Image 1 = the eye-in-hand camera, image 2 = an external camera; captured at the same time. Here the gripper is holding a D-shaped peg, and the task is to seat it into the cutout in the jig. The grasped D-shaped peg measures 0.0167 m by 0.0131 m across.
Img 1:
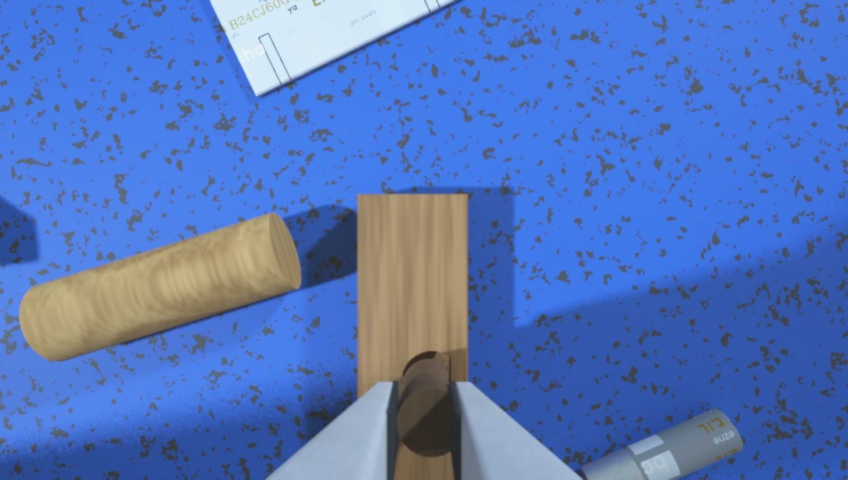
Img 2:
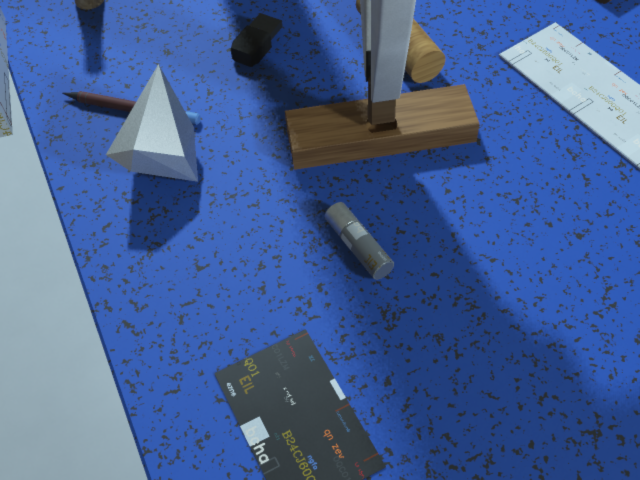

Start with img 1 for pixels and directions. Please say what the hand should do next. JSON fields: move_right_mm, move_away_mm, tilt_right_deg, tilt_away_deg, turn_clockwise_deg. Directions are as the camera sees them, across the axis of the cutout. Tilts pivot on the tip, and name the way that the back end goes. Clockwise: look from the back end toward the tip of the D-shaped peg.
{"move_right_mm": 0.8, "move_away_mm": -0.1, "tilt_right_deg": 0, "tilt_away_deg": 0, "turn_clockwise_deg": 0}
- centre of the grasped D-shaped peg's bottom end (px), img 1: [429, 386]
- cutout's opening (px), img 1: [432, 381]
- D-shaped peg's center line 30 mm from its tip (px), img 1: [431, 422]
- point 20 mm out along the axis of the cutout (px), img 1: [433, 402]
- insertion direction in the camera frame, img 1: [0.00, 0.00, 1.00]
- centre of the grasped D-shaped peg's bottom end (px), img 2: [381, 117]
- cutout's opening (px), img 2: [381, 124]
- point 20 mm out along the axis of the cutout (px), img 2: [382, 100]
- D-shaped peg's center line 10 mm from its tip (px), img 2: [381, 106]
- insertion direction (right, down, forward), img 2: [0.04, 0.57, 0.82]
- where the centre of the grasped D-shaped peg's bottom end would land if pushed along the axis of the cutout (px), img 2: [381, 123]
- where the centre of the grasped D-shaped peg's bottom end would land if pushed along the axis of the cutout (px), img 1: [429, 381]
